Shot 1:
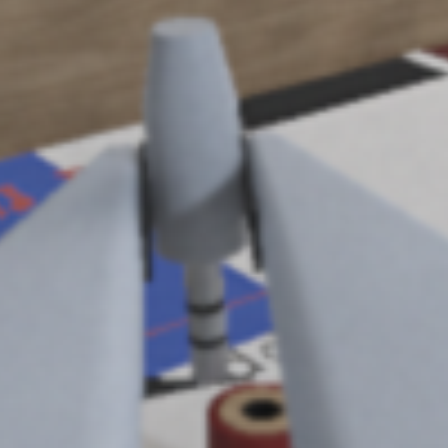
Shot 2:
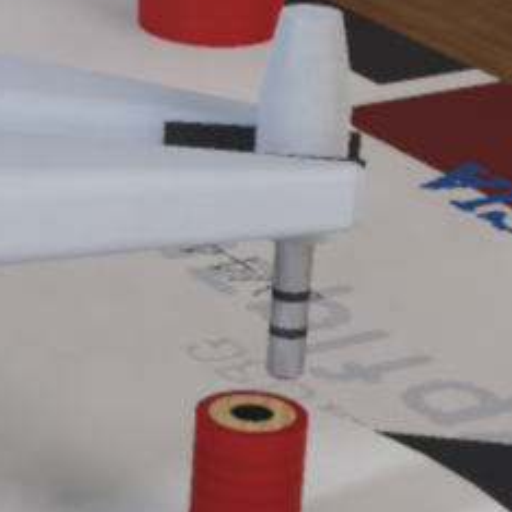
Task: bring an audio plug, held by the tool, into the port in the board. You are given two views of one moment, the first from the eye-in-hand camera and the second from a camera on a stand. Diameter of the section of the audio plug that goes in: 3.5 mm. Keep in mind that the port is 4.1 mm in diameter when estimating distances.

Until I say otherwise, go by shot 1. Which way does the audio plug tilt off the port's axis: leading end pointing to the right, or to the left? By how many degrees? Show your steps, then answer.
Leading end at (211, 378)
30 mm back along its center line: (187, 74)
If it were straight, that would be at (209, 73)
The difference has a component of 22.3 px to the left
At about 11.72 px/mm, that's 22.3 / 11.72 = 1.9 mm
Its back end leans asin(1.9 / 30) = 4° that way, so its leading end points to the right
Final answer: Right, 4°
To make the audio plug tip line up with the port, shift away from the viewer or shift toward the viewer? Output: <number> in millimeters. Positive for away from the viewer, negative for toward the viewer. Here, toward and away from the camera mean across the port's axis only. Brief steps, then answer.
Shot 1: leading end at (211, 378), port at (262, 410)
Shot 2: leading end at (284, 375), port at (252, 413)
Let g be the gap along the axis, d the offset away from shot 1's camera, and s the offset to the right in shot 1
s ≈ -4.8 mm
In shot 1 it looks 2.9 mm out along the axis: 0.85 g + 0.53 d + 0.01 s = 2.9
In shot 2 it looks 2.7 mm across the axis (right is positive): 1.0 d - 0.02 s = 2.7
Solving: g = 1.8 mm, d = 2.6 mm
Final answer: -2.6
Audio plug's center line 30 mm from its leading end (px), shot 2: (308, 59)
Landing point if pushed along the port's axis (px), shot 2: (283, 394)
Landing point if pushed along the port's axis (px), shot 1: (211, 395)
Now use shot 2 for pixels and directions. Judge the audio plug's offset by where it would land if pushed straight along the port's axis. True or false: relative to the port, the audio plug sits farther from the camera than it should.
True
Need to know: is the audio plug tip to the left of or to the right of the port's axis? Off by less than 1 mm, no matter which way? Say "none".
Right
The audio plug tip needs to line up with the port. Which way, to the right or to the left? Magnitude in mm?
Left, 2.7 mm
